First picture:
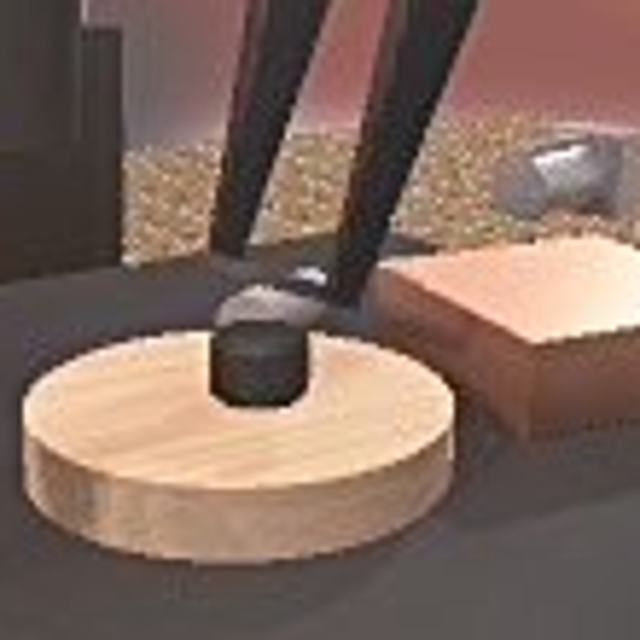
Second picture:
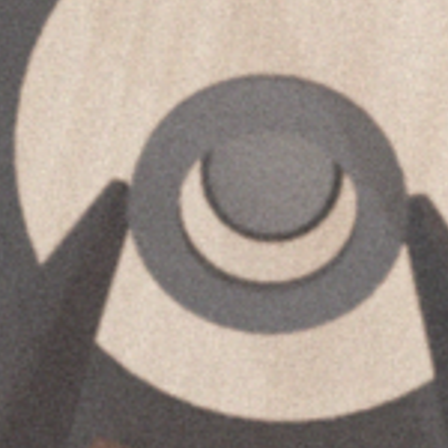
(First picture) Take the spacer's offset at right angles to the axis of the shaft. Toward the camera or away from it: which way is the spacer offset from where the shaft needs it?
Away
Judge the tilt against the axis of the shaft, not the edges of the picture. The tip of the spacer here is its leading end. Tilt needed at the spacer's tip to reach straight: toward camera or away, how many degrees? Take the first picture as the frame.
Away, 15°
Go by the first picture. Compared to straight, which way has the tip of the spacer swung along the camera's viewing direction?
Toward the camera
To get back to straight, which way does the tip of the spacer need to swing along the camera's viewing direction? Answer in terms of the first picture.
Away from the camera
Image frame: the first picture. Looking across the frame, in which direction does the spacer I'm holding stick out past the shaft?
To the right.
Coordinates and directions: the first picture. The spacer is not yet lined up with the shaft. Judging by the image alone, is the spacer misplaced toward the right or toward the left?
Toward the right
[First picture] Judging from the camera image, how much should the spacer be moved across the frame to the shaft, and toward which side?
3.8 mm toward the left
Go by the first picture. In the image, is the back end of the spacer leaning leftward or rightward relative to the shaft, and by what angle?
Rightward, 15°
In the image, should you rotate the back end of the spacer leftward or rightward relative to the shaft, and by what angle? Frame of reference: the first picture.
Leftward, 15°
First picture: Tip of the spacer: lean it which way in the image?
Right
